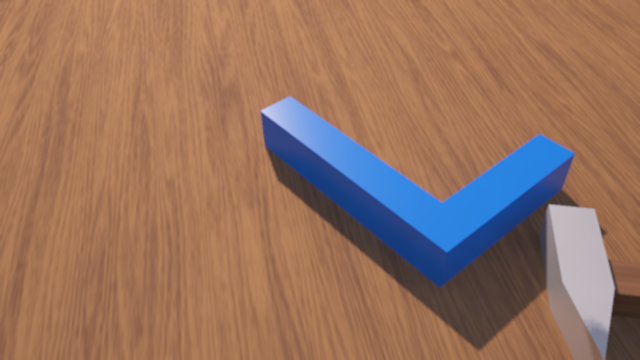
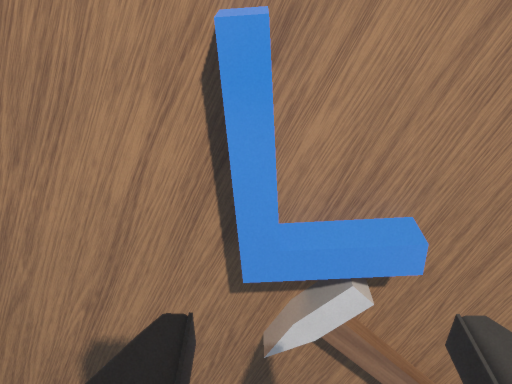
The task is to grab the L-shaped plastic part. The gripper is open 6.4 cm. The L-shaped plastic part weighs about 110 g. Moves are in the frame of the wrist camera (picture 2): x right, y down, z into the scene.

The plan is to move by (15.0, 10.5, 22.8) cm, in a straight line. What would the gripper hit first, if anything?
The hammer

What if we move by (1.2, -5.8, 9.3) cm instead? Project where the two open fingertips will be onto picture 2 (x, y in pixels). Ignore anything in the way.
(248, 142) and (381, 143)

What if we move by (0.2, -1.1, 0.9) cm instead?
(205, 278) and (439, 279)

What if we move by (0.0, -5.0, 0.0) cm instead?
(194, 128) and (449, 129)
